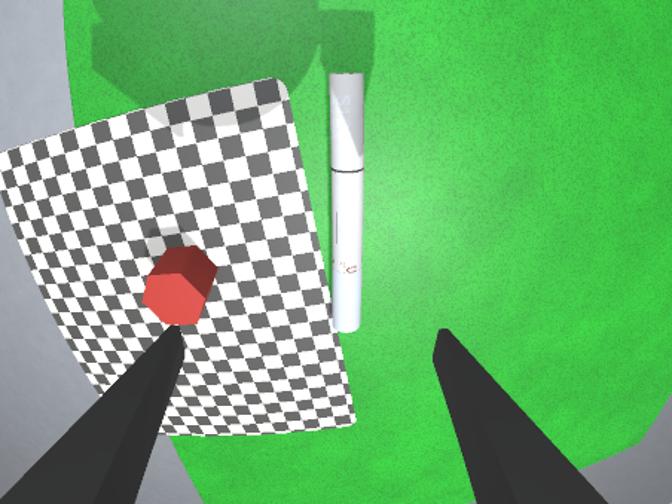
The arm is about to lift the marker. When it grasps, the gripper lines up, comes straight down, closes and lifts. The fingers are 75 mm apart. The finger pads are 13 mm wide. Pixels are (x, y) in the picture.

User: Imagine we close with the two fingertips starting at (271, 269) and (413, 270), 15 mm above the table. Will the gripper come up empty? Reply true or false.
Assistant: true
